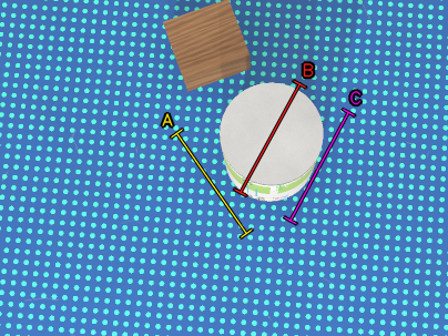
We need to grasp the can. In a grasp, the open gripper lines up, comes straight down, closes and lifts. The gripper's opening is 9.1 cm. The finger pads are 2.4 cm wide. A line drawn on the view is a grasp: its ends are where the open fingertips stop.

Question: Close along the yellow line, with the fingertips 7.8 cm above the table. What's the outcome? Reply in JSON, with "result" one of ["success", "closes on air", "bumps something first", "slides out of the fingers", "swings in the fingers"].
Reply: {"result": "closes on air"}
